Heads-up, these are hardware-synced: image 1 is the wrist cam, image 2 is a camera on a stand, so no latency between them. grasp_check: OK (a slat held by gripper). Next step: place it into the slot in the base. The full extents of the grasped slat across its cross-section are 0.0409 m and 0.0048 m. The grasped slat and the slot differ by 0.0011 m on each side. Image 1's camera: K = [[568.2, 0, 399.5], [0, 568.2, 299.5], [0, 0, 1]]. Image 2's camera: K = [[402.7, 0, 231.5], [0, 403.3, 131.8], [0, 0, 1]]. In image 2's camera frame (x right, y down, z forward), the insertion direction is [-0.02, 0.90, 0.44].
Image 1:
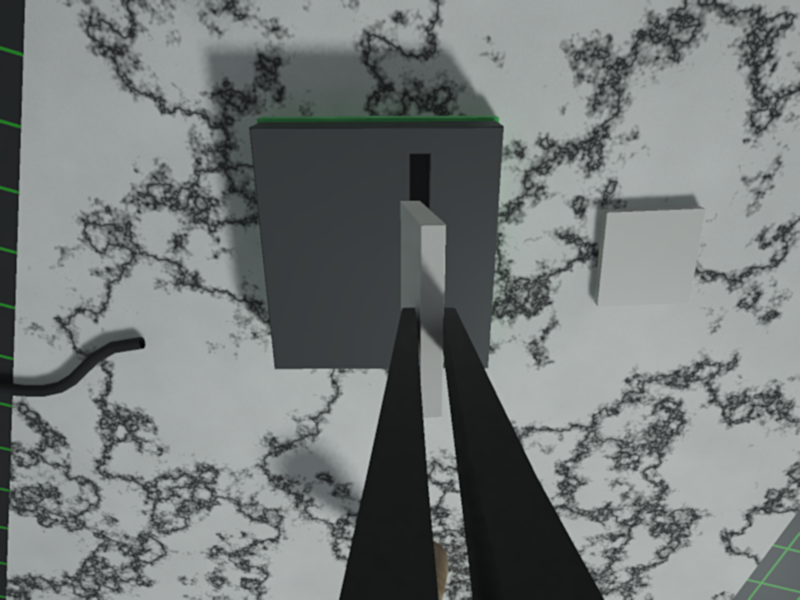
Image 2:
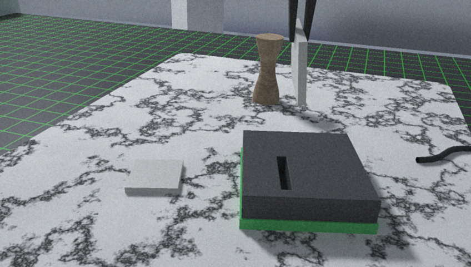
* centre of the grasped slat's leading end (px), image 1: [410, 278]
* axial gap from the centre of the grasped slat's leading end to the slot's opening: 59.8 mm
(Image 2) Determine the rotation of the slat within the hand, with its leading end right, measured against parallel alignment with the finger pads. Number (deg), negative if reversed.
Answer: 6
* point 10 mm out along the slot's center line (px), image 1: [419, 222]
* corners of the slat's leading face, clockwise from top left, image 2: [291, 76], [298, 75], [305, 105], [297, 105]
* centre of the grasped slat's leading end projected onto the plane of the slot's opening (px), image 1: [407, 218]
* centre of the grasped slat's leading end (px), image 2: [298, 89]
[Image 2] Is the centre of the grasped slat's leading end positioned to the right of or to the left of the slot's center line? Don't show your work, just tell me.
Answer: right
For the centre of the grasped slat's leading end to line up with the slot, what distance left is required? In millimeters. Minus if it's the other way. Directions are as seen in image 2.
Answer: 4.0
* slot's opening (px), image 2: [283, 171]
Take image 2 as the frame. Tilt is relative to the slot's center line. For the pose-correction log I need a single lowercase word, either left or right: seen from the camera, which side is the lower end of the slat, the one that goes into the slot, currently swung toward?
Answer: right
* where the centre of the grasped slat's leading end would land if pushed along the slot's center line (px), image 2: [289, 170]
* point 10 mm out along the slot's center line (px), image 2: [285, 159]
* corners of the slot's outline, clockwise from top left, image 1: [409, 153], [429, 153], [427, 270], [409, 270]
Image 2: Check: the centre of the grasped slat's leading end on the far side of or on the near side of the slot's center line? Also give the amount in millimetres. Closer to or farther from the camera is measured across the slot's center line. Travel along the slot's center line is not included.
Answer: far side, 2.1 mm
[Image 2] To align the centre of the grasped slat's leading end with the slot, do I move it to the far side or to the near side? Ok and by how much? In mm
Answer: near side, 2.1 mm
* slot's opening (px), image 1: [419, 214]
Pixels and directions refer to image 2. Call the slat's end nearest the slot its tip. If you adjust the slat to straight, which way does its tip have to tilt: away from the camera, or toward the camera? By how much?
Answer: Toward the camera, 8 degrees
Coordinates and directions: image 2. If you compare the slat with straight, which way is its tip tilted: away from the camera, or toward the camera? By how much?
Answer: Away from the camera, 8 degrees
